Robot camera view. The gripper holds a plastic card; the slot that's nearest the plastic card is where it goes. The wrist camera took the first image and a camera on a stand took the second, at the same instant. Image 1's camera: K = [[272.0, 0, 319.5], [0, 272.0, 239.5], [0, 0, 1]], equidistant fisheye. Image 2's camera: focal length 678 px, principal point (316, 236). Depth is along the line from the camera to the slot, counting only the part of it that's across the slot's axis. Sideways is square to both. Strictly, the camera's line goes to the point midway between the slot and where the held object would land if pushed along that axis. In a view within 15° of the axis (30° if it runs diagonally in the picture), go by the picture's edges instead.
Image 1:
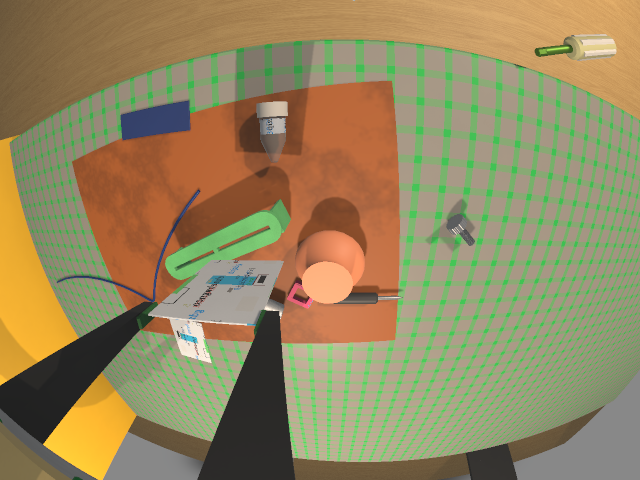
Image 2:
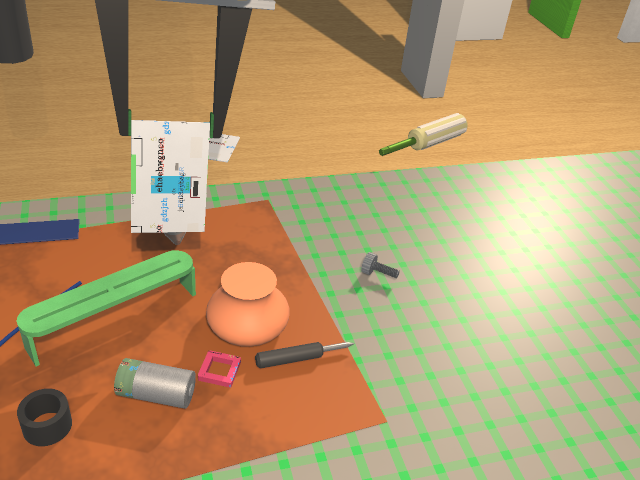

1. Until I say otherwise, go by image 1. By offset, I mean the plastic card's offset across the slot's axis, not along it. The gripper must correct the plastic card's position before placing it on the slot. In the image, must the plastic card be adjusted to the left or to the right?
To the left
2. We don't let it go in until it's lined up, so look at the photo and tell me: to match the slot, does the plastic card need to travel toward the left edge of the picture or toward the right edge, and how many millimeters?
Toward the left edge, 13 mm
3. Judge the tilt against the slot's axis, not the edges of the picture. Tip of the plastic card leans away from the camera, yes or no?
Yes
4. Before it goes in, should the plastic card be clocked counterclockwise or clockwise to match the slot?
counterclockwise
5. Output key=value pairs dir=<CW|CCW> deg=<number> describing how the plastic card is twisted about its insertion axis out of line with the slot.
dir=CW deg=24
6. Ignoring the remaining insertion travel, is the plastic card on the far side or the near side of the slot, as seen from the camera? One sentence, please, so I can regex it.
It is on the near side.
